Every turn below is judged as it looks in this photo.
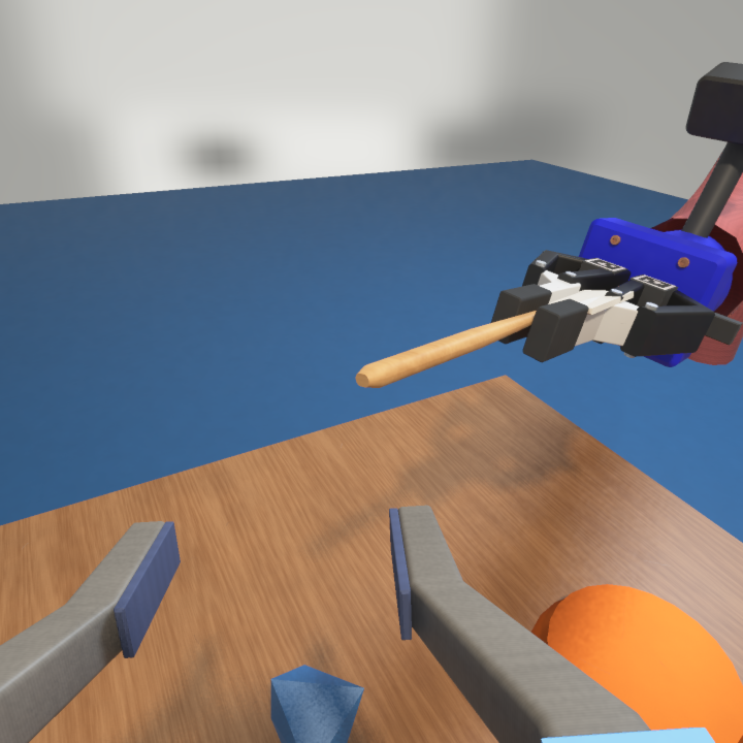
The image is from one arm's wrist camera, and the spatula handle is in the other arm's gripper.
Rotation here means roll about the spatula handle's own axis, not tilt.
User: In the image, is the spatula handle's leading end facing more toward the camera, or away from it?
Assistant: toward
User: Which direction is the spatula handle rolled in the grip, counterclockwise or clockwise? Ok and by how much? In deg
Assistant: 19° counterclockwise
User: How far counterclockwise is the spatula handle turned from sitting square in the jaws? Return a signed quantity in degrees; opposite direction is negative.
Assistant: 19
